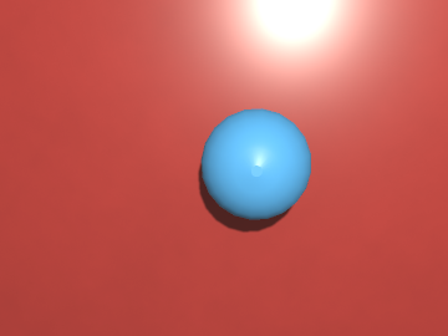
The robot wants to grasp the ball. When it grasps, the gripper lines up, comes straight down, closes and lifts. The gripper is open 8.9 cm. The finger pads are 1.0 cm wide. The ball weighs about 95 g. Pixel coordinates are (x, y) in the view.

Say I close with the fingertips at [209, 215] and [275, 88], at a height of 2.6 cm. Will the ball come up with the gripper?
Yes.
